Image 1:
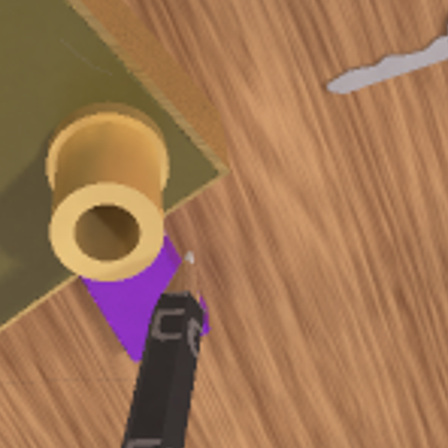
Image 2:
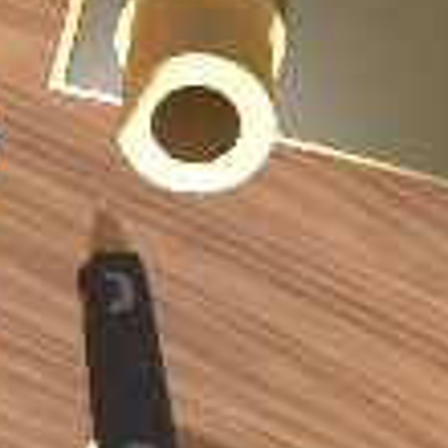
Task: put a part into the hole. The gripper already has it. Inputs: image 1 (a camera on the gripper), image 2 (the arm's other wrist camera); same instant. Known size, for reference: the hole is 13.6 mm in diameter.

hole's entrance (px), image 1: (107, 233)
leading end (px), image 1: (189, 253)
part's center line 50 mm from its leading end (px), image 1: (162, 395)
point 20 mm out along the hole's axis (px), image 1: (106, 285)
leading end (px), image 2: (102, 200)
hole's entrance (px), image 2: (195, 125)
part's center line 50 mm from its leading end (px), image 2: (128, 387)
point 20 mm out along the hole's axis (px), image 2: (192, 191)
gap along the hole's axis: 6.9 mm
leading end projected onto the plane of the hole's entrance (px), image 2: (105, 178)
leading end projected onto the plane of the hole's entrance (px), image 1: (187, 236)
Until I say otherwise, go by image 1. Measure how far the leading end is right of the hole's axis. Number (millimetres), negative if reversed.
16.4
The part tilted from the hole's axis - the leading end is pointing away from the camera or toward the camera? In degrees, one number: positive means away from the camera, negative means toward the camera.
3
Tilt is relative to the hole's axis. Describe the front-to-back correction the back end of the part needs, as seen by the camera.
Leaning away from the camera
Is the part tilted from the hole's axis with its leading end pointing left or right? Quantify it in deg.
right, 8°
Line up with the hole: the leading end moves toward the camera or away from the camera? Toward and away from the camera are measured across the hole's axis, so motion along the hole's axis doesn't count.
toward
